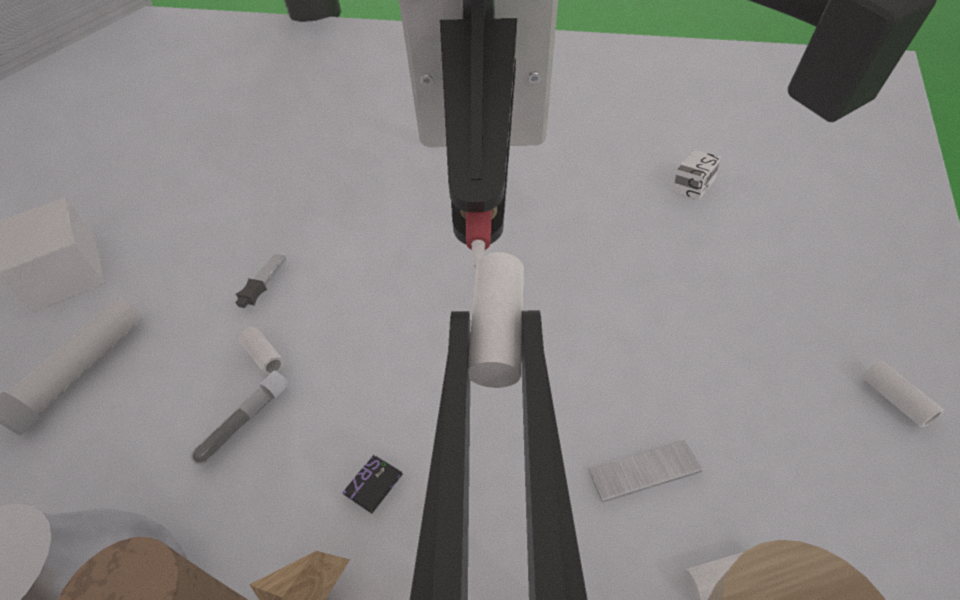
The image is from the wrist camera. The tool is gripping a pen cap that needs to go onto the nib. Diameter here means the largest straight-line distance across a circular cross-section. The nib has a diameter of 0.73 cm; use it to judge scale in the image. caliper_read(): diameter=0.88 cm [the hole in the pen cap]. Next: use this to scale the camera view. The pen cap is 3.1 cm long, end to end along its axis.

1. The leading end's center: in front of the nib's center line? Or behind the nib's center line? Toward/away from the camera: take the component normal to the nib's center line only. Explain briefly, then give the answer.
Leading end at (500, 267), nib at (478, 266)
Gap along the axis ≈ 3.3 mm
Pushed straight on, it lands at (499, 256)
Its miss has a component of 9.9 px toward the viewer
Scale that way ≈ 2.25 px/mm
Offset = 9.9 / 2.25 = 4.4 mm
Answer: in front
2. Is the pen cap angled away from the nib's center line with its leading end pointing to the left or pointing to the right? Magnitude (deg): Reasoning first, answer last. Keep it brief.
Leading end at (500, 267)
30 mm back along its center line: (494, 370)
If it were straight, that would be at (501, 374)
The difference has a component of 7.7 px to the left
At about 4.41 px/mm, that's 7.7 / 4.41 = 1.7 mm
Its tail end leans asin(1.7 / 30) = 3° that way, so its leading end points to the right
Answer: 3° right
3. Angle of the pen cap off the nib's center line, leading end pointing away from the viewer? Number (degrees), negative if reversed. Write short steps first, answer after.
If it were straight, the pen cap would be seen about 54° from end-on
It's seen about 51° from end-on
Its tail end leans 54 - 51 = 3° toward the viewer, so its leading end points away from the viewer
Answer: 3
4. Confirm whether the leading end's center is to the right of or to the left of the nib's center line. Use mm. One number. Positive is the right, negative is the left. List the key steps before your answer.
Leading end at (500, 267), nib at (478, 266)
Gap along the axis ≈ 3.3 mm
Pushed straight on, it lands at (499, 256)
Its miss has a component of 21.9 px to the right
Scale that way ≈ 3.81 px/mm
Offset = 21.9 / 3.81 = 5.7 mm
Answer: 5.7
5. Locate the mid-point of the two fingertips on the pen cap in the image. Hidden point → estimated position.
(495, 316)
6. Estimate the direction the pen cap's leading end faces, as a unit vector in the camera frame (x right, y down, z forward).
[0.07, -0.81, 0.58]
